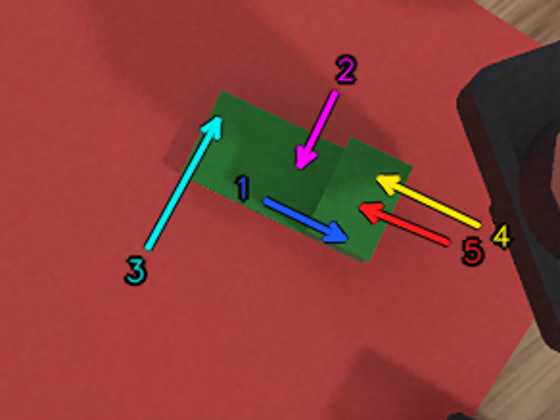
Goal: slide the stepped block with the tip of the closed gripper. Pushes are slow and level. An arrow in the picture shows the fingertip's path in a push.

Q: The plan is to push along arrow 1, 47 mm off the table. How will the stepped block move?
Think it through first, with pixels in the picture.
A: The push goes from (265, 201) to (343, 238).
In the picture, it goes mostly right.
The center of mass is at (326, 189). Projected to the push's height, it's at (328, 184).
The push's line passes below the center of mass.
Pushing right, below the center of mass, turns it counterclockwise.
Answer: It slides, and turns counterclockwise by about 30° (seen from above).
